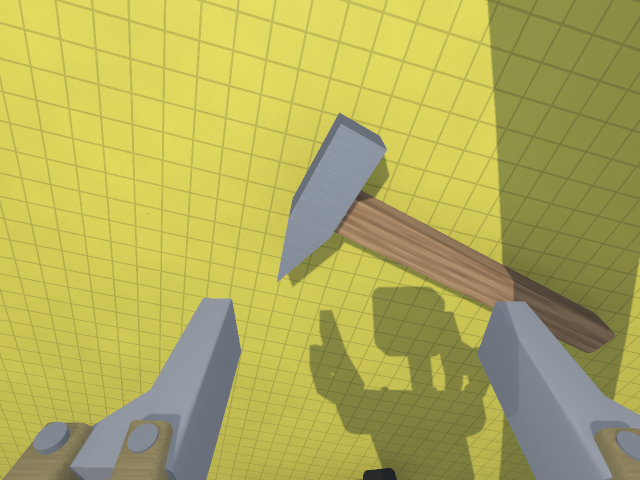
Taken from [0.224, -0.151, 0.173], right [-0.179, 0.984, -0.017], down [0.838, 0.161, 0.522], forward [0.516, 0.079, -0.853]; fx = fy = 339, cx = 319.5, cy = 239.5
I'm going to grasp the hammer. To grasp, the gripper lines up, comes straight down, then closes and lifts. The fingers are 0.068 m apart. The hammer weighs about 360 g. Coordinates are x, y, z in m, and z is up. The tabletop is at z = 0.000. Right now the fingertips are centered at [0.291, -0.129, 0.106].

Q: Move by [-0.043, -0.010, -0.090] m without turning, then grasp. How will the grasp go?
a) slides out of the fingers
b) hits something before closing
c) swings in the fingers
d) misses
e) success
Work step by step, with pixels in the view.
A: Open fingertips: [265, 101] and [422, 101]
Their height above the table: 0.016 m
Way in: clear.
The fingers overlap it by 0.008 m from their tips.
They meet a corner or a slope.
That's too steep for friction to hold.
Answer: a

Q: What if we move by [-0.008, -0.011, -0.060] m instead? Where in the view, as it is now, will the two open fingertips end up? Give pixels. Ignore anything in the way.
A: [244, 200] and [410, 201]
